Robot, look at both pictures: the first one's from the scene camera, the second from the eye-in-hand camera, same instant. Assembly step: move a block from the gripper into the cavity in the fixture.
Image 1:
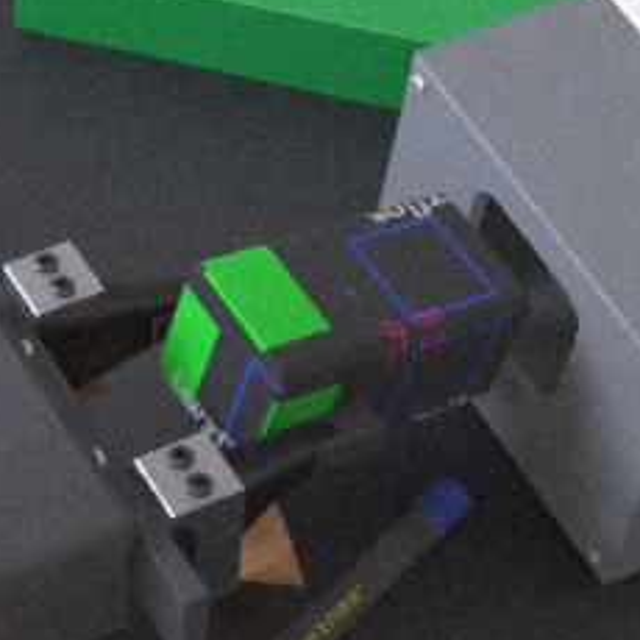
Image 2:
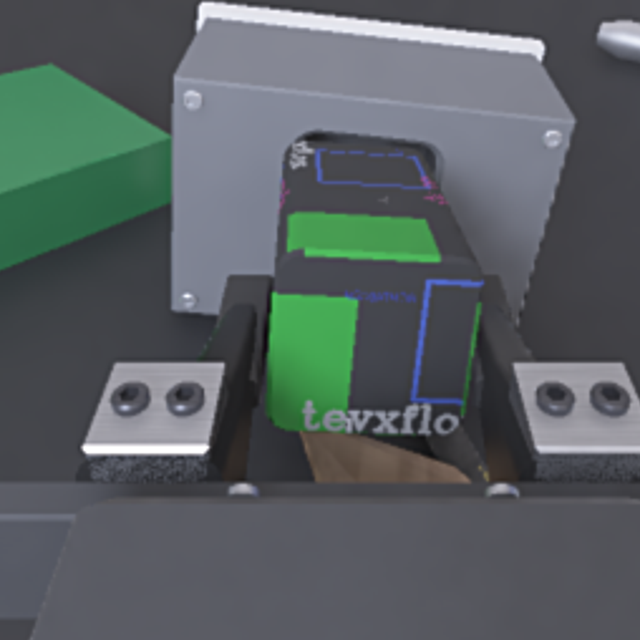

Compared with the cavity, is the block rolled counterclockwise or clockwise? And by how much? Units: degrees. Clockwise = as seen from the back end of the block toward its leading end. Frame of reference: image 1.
1 degree counterclockwise
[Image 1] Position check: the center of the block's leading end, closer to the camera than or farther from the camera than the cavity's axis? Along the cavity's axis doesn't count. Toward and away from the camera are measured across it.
Closer
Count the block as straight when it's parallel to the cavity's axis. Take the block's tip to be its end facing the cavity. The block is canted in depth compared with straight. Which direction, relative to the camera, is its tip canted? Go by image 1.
Away from the camera
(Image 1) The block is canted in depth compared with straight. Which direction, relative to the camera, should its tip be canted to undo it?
Toward the camera
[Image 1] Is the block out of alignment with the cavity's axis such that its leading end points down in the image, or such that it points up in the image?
Down
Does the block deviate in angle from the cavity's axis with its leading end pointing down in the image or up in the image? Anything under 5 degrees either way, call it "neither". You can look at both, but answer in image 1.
neither
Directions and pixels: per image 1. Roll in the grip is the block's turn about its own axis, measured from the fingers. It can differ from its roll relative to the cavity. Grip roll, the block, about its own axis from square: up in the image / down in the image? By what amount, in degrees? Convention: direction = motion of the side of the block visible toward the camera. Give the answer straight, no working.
5 degrees down
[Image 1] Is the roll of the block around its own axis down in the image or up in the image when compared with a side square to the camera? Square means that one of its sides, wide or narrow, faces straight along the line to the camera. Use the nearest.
Up
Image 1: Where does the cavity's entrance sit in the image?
(513, 301)
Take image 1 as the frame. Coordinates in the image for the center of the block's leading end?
(461, 295)
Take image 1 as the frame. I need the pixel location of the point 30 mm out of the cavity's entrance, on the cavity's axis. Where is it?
(401, 345)
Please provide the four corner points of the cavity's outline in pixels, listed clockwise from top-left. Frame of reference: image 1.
(482, 189), (577, 313), (543, 410), (454, 289)
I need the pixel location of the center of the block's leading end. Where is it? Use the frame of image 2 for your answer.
(350, 210)
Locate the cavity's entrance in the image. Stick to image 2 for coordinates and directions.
(361, 202)
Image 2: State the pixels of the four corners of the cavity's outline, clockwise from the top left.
(299, 134), (440, 149), (418, 264), (288, 251)
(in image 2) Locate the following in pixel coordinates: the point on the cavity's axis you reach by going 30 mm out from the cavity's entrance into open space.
(363, 265)
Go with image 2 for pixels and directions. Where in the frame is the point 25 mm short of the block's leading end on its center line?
(356, 249)
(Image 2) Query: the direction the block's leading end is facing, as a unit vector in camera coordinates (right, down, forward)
[-0.06, -0.30, 0.95]
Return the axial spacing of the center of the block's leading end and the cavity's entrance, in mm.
12.4
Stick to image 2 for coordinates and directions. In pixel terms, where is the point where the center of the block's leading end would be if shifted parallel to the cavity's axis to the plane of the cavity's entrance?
(350, 187)
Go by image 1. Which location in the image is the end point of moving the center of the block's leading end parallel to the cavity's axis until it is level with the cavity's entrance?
(508, 277)
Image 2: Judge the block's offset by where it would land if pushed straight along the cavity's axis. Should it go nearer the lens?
No
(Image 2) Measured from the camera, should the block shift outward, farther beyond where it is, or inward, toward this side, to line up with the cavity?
Outward
